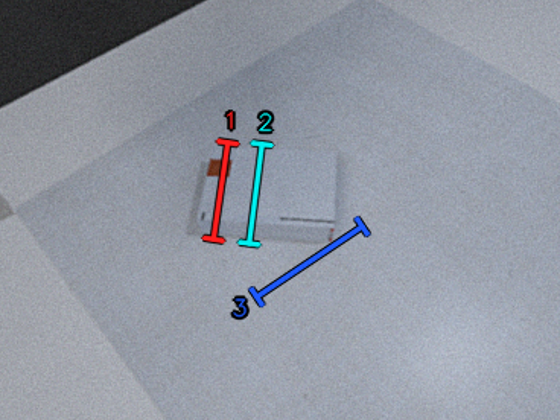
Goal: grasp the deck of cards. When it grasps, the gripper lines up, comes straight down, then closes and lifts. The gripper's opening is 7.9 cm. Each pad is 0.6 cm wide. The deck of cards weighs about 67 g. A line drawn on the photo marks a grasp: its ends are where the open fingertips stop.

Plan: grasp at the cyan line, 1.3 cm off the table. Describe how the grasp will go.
It's held firmly, and lifts cleanly.
